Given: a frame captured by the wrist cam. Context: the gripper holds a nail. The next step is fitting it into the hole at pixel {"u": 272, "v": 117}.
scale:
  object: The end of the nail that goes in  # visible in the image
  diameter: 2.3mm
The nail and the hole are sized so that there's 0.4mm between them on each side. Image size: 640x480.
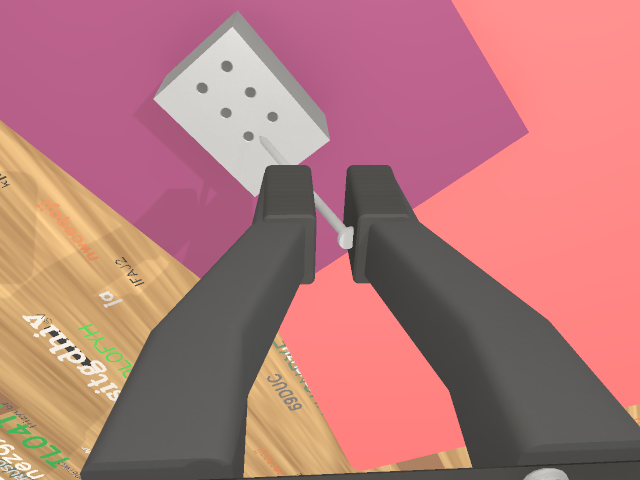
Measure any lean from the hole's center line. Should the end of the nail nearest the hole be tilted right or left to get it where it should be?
right

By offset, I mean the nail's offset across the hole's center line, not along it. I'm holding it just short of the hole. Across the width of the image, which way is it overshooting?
To the left.

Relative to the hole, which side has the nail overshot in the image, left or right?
Left

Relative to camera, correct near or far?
Near

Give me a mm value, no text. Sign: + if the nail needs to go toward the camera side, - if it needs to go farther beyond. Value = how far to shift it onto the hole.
2.8

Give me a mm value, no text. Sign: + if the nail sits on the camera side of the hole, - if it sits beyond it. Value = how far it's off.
-2.8
